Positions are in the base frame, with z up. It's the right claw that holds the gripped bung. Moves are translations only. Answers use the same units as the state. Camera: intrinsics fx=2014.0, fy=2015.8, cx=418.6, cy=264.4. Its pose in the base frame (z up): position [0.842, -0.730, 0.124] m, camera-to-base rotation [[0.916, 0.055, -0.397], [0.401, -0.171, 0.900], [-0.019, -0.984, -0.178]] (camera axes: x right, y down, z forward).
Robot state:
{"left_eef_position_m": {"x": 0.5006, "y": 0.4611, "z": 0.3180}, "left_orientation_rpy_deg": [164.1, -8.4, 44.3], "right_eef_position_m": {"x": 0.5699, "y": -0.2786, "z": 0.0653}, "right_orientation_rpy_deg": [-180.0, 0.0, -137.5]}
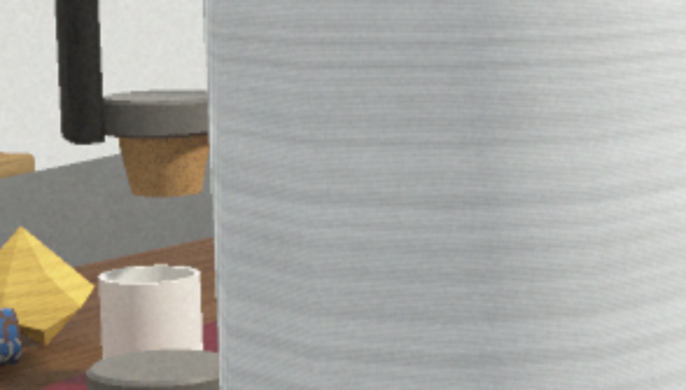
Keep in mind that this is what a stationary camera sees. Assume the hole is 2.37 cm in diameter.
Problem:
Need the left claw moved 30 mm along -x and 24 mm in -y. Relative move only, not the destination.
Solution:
{"x": -0.0300, "y": -0.0240, "z": 0.0000}
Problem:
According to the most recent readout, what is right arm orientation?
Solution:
[-180.0, 0.0, -137.5]
